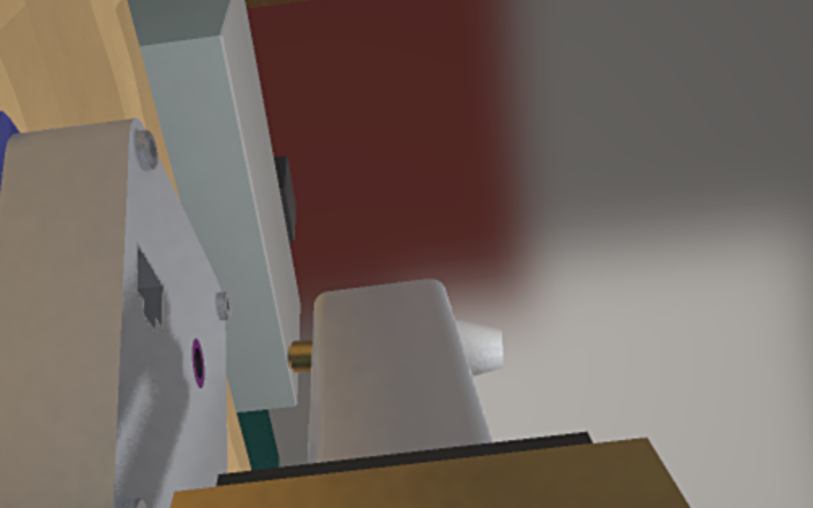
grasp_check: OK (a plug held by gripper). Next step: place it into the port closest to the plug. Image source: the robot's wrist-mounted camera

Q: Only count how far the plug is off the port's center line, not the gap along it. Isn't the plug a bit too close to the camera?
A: Yes
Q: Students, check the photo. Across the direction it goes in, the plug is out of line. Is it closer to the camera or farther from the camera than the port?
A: Closer
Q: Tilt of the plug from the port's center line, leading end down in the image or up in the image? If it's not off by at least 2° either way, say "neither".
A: Up
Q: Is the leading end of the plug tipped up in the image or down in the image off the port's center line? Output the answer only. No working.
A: Up
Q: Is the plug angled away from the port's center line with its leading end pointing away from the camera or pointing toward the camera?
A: Away
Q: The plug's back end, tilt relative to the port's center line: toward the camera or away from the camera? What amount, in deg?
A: Toward, 7°
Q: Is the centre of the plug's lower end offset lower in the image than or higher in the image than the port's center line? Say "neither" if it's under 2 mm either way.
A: neither
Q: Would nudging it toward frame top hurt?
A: No
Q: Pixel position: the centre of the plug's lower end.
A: (289, 357)
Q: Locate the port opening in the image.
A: (198, 363)
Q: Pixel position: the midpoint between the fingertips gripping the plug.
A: (384, 337)
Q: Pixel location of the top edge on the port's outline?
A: (196, 347)
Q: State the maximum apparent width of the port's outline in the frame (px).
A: 32 px
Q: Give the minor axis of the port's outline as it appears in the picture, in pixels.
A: 7 px
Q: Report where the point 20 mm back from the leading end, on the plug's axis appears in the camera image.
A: (405, 352)
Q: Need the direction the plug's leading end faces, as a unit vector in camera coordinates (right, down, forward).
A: [-0.98, 0.05, 0.18]
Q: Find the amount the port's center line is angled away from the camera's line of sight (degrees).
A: 77°
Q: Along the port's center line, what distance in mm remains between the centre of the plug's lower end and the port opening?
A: 17 mm
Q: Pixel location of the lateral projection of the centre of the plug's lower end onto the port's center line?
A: (292, 353)
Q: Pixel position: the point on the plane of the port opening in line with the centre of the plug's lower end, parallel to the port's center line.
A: (193, 367)
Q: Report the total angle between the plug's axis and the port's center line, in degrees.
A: 8°
